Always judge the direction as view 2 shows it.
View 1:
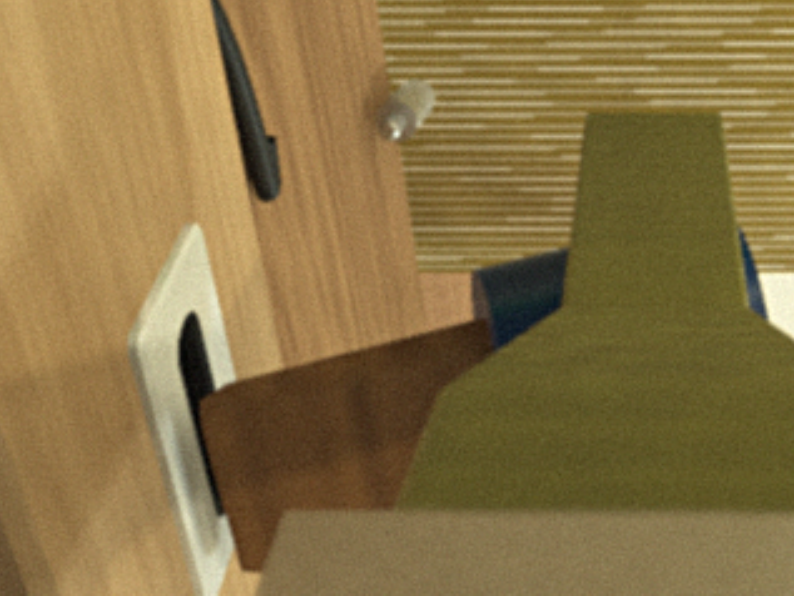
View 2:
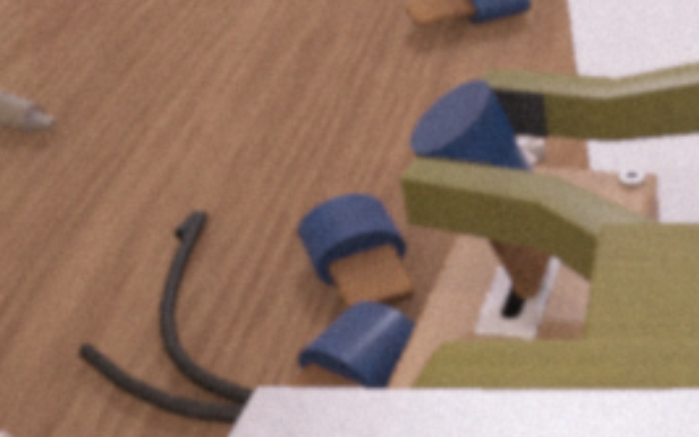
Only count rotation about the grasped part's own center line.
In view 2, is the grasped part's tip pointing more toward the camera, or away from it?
Away
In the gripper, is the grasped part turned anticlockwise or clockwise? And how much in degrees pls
5° anticlockwise
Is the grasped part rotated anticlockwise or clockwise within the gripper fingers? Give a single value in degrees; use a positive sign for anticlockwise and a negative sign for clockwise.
5
